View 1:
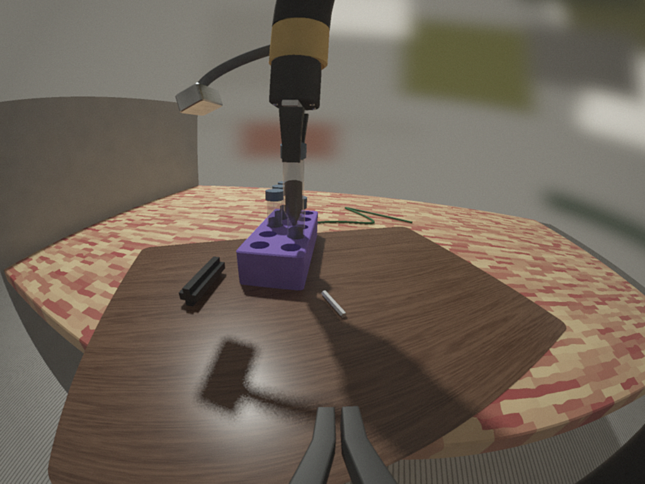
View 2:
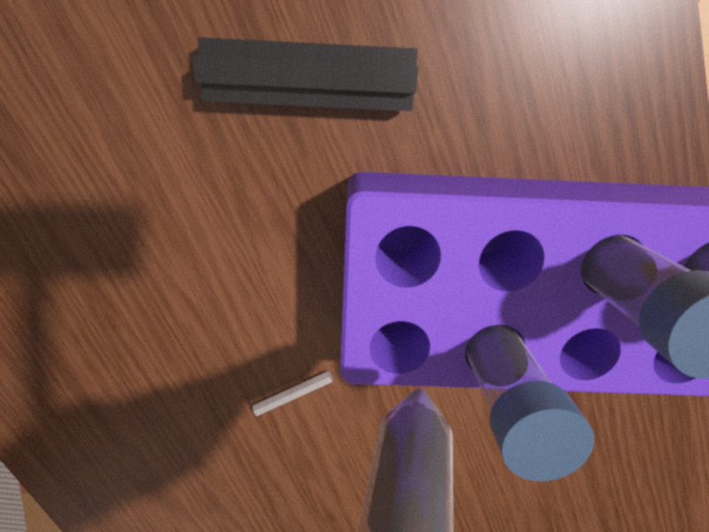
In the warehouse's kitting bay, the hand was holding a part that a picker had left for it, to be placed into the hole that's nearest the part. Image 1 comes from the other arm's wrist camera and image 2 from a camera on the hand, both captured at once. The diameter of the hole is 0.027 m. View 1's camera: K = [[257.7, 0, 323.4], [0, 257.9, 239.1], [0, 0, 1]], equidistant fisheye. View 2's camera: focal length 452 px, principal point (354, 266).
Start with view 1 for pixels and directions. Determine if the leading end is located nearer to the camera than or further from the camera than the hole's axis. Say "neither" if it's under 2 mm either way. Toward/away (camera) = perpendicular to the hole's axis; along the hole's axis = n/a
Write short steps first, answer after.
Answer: View 1: leading end at (294, 225), hole at (290, 247)
View 2: leading end at (419, 395), hole at (399, 348)
Let g be the gap along the axis, d the offset away from view 1's camera, and s the offset to the right in view 1
s ≈ 4.0 mm
In view 1 it looks 28.5 mm out along the axis: 0.92 g + 0.4 d = 28.5
In view 2 it looks 4.1 mm across the axis (right is positive): 1.0 d - 0.07 s = 4.1
Solving: g = 29.1 mm, d = 4.4 mm
=> Further

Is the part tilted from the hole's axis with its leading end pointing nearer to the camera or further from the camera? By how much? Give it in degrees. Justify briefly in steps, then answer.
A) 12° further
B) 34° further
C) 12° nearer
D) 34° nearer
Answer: If it were straight, the part would be seen about 72° from end-on
It's seen about 60° from end-on
Its back end leans 72 - 60 = 12° nearer to the camera, so its leading end points further from the camera
=> A

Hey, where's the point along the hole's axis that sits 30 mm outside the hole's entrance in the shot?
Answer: (290, 225)

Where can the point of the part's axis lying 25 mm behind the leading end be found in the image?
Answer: (293, 207)

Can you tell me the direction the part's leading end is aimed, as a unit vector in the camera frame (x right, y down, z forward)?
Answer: [-0.04, 0.84, 0.54]

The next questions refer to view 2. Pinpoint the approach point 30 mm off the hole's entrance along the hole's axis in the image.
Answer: (407, 389)

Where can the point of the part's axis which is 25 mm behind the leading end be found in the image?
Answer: (415, 441)

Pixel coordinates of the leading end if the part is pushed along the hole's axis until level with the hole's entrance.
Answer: (410, 354)

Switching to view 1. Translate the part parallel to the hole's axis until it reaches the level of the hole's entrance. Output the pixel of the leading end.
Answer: (293, 246)
